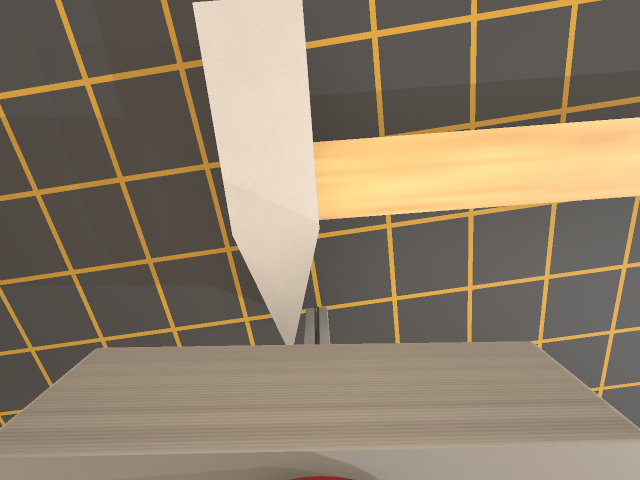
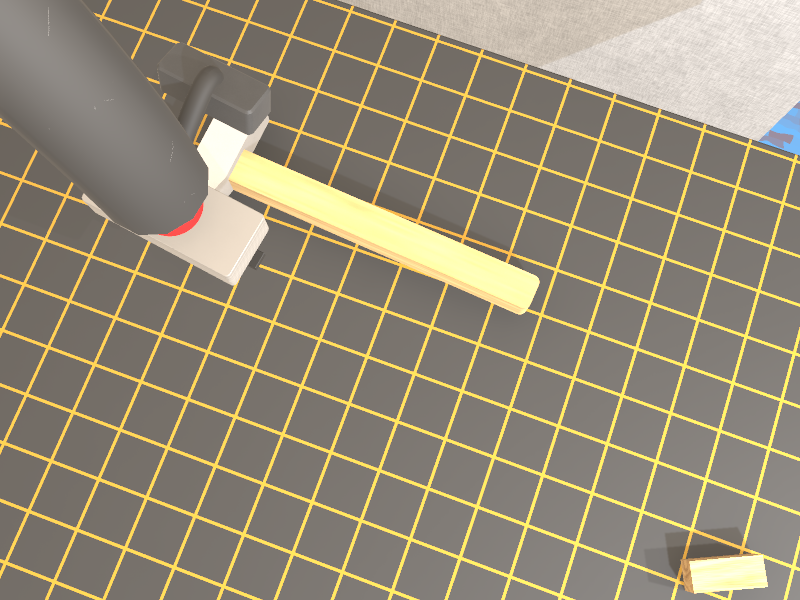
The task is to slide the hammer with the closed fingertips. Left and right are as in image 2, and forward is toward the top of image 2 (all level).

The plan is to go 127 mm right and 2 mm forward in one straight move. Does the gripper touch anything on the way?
Yes.
